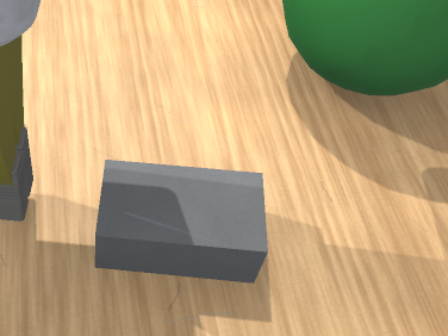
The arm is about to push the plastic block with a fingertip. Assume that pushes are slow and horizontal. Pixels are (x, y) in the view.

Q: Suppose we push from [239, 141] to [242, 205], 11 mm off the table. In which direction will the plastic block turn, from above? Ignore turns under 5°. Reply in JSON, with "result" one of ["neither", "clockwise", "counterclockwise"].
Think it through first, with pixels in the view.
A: In the view, it goes mostly down.
The center of mass is at [178, 220].
The push's line passes right of the center of mass.
Pushing down, right of the center of mass, turns it clockwise.
Answer: {"result": "clockwise"}
